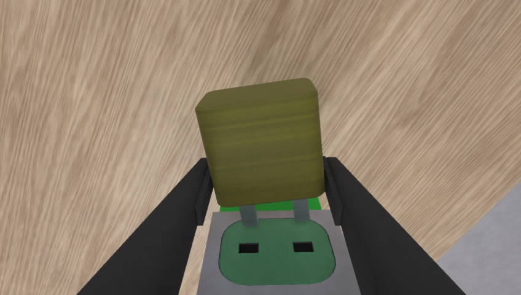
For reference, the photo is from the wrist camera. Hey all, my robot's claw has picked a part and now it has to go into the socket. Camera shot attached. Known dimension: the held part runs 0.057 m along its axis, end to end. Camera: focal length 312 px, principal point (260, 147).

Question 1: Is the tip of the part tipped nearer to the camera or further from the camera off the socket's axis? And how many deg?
nearer, 3°
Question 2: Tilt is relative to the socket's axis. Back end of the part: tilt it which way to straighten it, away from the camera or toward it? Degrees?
Toward the camera, 3°
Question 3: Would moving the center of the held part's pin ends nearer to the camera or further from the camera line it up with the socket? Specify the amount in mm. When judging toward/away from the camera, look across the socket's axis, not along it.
nearer, 10 mm
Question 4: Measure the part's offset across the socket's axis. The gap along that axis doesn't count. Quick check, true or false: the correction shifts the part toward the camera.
True
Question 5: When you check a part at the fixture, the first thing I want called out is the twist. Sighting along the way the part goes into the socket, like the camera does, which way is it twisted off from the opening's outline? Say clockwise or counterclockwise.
clockwise
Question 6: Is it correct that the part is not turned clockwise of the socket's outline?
No
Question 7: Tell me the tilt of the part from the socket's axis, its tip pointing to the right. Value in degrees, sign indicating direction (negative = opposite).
8
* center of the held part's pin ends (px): (276, 221)
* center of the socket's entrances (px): (275, 247)
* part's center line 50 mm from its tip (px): (258, 109)
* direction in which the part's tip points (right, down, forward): [0.15, 0.91, 0.39]
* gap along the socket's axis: 5 mm
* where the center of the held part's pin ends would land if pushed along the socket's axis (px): (276, 230)
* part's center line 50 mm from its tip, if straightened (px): (277, 110)
